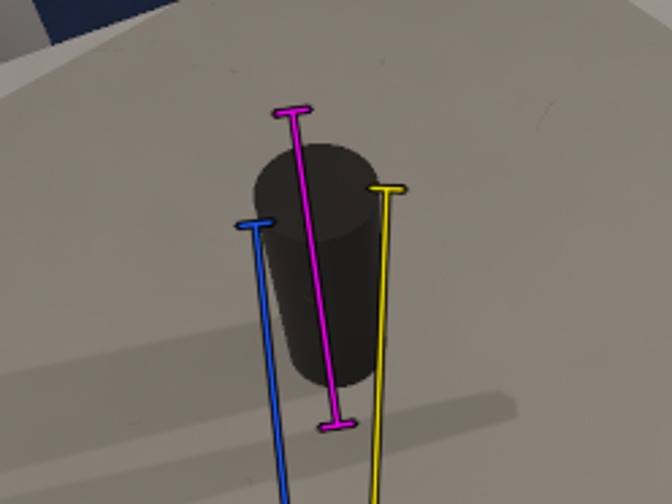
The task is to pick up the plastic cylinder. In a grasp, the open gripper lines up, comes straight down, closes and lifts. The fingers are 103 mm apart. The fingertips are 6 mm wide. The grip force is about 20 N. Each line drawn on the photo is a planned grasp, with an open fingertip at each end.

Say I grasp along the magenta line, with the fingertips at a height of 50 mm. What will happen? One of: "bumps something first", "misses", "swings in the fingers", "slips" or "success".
success
